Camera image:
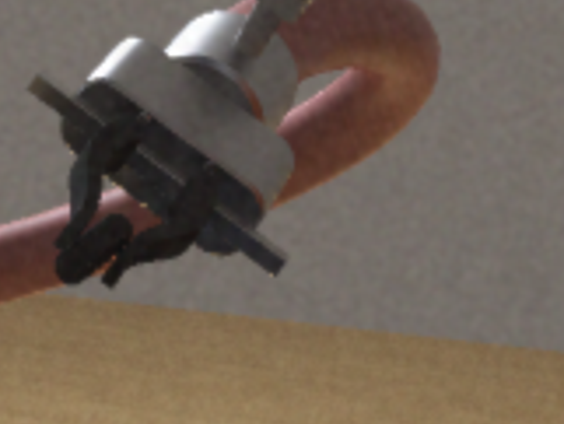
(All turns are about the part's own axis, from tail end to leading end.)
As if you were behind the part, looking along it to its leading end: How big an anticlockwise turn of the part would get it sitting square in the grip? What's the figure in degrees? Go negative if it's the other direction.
-15.0
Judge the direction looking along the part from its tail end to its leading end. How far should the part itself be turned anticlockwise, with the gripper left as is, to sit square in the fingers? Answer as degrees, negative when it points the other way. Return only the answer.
-15.0
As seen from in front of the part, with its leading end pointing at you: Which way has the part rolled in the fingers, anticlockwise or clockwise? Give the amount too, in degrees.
15.0° clockwise
